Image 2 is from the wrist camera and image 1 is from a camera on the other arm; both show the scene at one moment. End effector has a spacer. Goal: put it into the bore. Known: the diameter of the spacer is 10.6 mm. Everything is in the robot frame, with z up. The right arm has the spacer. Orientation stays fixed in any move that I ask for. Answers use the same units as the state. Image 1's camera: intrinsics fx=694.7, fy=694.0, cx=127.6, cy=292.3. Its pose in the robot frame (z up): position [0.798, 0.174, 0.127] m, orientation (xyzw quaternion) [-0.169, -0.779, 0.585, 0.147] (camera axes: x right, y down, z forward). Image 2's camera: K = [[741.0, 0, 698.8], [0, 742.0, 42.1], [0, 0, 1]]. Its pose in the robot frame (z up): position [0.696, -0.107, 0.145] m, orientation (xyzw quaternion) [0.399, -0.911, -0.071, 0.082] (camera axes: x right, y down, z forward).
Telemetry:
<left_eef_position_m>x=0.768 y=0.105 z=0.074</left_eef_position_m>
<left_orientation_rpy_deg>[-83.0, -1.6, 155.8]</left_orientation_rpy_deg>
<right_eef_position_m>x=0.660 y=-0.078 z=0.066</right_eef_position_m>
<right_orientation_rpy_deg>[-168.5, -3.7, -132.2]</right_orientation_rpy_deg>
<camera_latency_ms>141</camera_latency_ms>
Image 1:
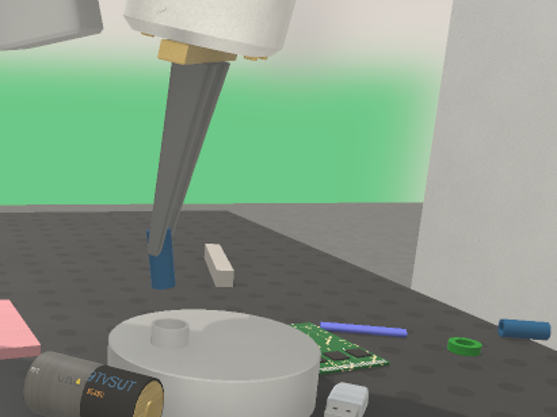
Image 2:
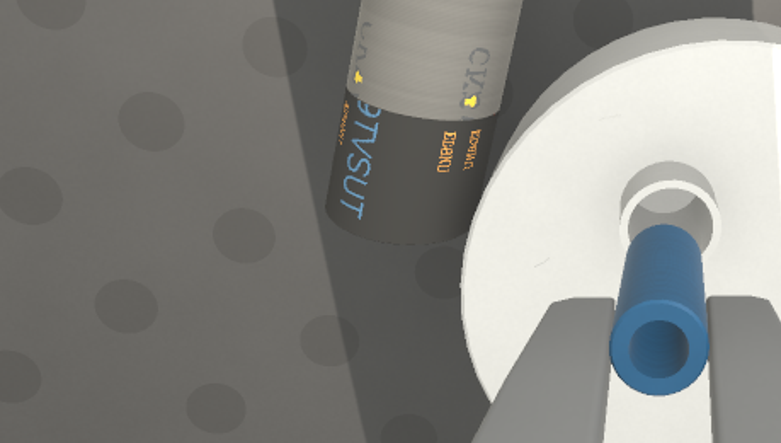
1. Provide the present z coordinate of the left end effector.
0.074 m
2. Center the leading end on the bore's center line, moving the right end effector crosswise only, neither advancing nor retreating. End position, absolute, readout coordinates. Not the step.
x=0.656 y=-0.077 z=0.066
